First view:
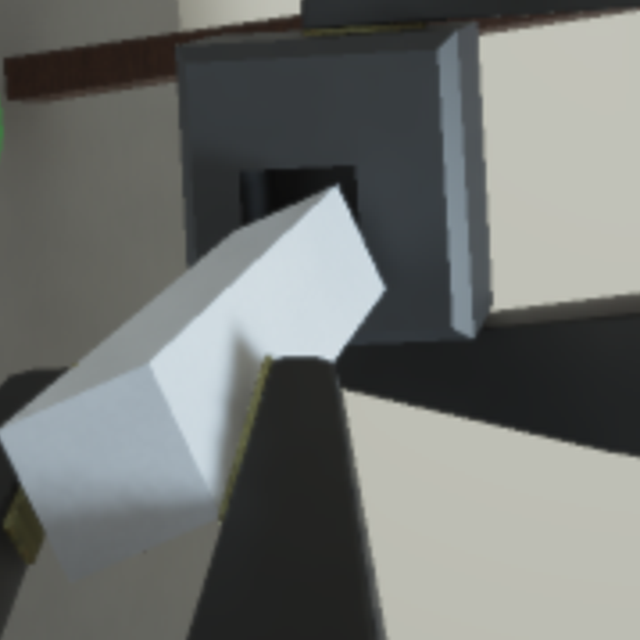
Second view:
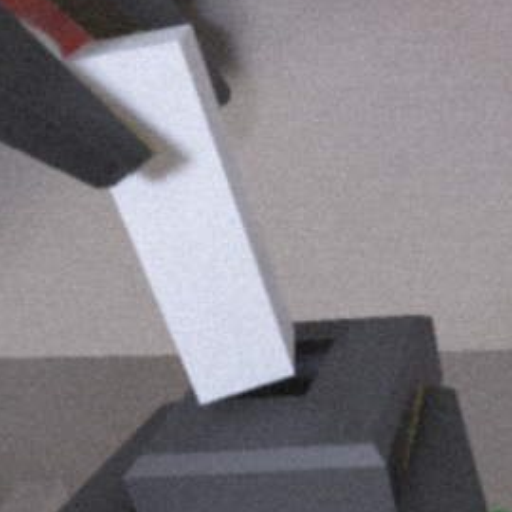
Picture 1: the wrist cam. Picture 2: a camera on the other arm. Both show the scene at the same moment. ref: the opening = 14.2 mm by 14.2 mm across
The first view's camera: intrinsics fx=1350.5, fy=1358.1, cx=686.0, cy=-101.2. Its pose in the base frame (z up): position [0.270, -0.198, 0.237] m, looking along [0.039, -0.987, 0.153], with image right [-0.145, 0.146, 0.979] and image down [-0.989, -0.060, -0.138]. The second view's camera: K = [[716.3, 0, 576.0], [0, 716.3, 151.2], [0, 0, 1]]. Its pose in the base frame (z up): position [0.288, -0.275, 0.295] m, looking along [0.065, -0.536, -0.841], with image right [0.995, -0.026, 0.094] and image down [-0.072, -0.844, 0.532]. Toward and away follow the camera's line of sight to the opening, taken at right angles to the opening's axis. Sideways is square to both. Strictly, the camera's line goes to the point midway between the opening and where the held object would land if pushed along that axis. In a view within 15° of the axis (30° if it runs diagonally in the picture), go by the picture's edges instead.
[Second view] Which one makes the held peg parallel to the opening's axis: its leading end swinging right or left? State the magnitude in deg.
3° left
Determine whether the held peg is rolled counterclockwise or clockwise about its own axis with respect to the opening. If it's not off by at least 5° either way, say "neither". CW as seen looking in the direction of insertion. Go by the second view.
Counterclockwise
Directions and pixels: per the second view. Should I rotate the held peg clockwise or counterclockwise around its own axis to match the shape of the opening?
Clockwise
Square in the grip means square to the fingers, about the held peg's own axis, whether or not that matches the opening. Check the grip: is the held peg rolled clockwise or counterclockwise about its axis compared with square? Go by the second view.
Counterclockwise
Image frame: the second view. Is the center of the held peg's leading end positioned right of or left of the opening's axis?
Left
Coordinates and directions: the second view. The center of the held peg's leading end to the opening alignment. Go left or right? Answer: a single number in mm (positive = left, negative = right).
-3.7
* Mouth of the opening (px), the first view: (300, 227)
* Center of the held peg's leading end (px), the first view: (309, 260)
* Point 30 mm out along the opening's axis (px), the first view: (205, 299)
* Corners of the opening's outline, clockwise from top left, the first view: (238, 171), (355, 165), (362, 284), (245, 290)
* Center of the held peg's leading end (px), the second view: (250, 363)
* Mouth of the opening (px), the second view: (278, 367)
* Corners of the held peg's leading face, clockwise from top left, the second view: (209, 353), (293, 327), (294, 373), (200, 404)
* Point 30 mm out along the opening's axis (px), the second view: (232, 203)
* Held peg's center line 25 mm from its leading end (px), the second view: (199, 226)
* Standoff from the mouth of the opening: 2.5 mm
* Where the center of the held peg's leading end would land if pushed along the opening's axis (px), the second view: (254, 375)
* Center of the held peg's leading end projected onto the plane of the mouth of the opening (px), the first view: (315, 255)
